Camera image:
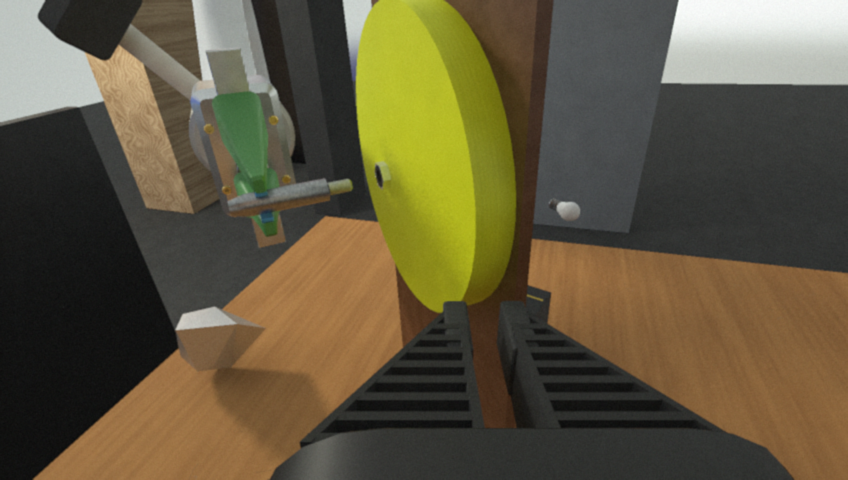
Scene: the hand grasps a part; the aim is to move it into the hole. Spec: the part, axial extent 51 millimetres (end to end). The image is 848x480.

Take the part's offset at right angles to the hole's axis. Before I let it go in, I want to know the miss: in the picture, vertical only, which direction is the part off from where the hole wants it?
Down
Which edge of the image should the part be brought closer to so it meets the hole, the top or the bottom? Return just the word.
top
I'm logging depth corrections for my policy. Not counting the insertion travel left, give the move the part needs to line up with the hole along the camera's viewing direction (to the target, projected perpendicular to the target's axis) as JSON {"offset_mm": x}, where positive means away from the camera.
{"offset_mm": -5}
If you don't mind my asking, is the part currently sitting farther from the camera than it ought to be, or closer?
farther
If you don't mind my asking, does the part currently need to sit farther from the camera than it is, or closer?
closer
